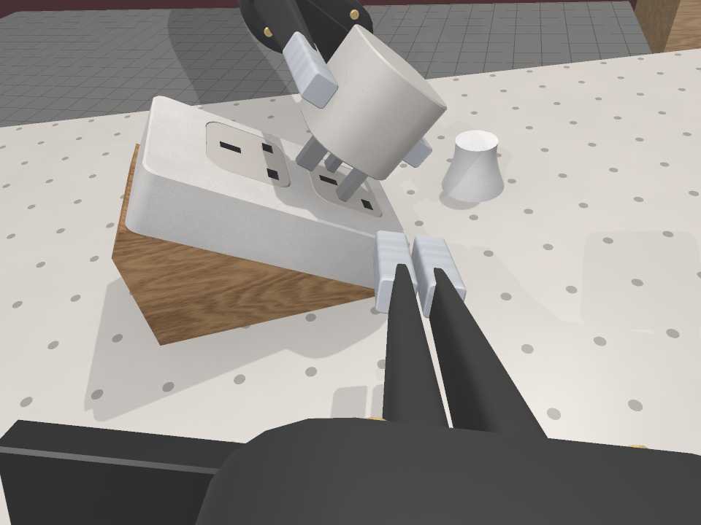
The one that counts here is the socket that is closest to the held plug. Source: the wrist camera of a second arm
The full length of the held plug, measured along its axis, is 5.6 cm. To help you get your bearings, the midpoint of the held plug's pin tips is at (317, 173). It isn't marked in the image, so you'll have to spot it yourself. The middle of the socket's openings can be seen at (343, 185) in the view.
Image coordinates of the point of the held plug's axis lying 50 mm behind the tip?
(392, 77)

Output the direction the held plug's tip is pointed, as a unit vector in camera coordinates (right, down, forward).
[-0.61, 0.66, 0.43]

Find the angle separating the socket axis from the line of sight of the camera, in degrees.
67°

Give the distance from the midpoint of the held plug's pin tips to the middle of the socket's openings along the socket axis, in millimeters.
3 mm

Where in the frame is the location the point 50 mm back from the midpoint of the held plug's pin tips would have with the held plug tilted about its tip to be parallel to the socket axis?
(372, 65)

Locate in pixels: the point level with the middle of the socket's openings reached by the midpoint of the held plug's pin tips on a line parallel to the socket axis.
(314, 178)

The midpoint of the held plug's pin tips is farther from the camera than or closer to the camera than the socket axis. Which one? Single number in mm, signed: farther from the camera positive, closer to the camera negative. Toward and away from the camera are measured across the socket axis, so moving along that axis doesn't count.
-8

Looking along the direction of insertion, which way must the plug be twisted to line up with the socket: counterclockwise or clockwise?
clockwise

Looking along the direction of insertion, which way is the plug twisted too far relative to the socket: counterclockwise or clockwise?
counterclockwise

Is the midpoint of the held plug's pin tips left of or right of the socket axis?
Left

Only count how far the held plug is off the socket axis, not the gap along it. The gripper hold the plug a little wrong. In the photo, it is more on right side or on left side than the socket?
Left side

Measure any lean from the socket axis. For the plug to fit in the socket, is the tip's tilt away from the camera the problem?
No

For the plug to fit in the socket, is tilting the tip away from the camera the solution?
Yes

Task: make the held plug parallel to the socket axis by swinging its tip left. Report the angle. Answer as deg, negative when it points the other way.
-10

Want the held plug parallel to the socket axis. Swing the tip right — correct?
Yes
